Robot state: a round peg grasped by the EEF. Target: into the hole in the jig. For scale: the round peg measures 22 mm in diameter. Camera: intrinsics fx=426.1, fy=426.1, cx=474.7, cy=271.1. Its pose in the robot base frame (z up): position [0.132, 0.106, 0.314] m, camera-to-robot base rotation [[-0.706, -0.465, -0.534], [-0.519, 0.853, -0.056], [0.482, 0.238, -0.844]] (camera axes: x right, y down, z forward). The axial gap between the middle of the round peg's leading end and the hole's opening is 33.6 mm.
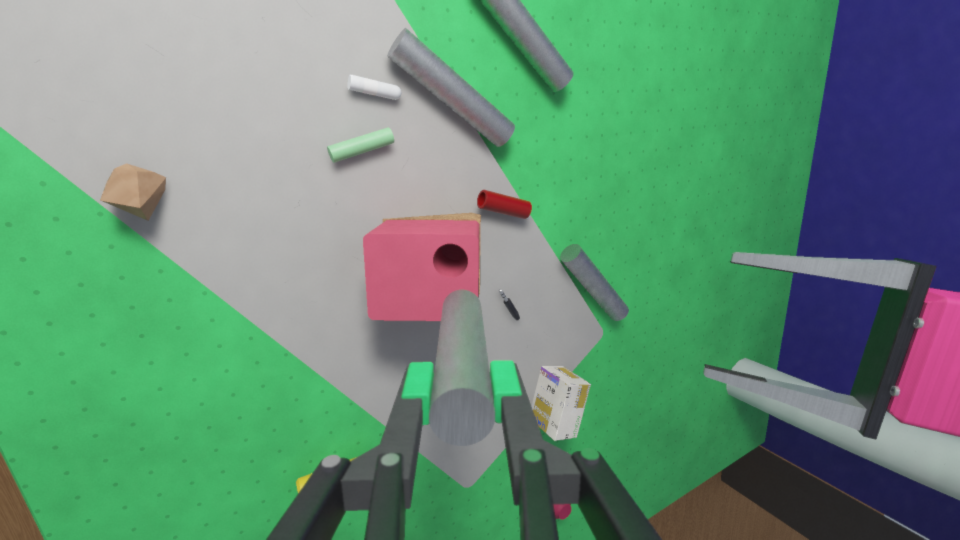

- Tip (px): (461, 307)
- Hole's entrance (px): (450, 260)
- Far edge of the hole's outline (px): (446, 277)
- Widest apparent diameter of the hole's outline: 35 px
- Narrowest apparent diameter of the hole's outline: 34 px
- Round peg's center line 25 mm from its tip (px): (461, 324)
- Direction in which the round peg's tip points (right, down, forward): [-0.03, -0.27, 0.96]
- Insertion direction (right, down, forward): [0.02, -0.27, 0.96]
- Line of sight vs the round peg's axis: 20°
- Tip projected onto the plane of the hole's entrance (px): (464, 289)
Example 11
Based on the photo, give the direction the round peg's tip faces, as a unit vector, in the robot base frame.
[-0.37, -0.26, -0.89]
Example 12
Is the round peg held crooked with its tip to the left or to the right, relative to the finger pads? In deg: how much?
0°
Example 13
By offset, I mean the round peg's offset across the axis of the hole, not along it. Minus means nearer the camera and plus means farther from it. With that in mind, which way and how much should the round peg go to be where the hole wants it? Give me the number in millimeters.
-17 mm
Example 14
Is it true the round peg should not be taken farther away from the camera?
Yes
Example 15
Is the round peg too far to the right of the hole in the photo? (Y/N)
Y
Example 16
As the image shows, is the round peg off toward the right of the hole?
Yes
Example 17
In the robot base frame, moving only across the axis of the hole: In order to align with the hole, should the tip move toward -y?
Yes
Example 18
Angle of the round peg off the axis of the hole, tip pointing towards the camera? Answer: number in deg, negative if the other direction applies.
-1
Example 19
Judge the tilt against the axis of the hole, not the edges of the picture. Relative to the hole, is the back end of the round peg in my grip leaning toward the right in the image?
Yes
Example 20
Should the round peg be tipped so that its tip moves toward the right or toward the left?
Its tip should move toward the right.
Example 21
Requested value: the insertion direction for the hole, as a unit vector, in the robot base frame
[-0.40, -0.29, -0.87]
